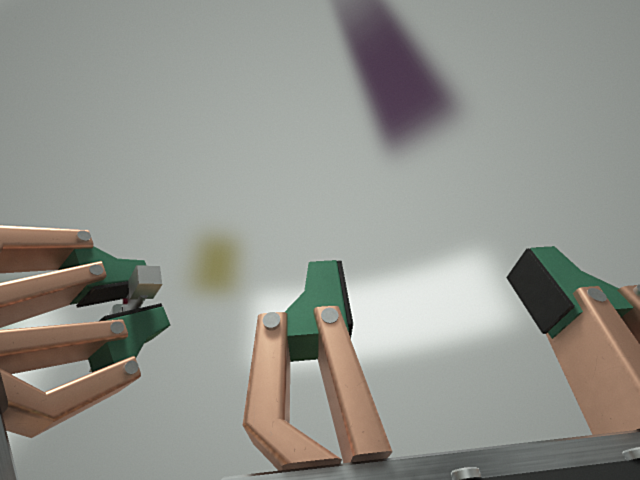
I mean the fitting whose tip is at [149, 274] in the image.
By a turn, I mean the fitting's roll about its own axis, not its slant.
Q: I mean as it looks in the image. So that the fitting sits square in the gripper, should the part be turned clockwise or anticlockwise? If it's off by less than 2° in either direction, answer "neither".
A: anticlockwise
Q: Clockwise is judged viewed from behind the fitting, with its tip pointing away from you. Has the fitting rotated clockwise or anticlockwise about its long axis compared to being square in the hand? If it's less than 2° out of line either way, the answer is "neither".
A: anticlockwise
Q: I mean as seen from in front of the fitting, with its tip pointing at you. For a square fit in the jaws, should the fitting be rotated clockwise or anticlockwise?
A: anticlockwise
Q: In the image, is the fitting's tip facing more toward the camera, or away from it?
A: toward
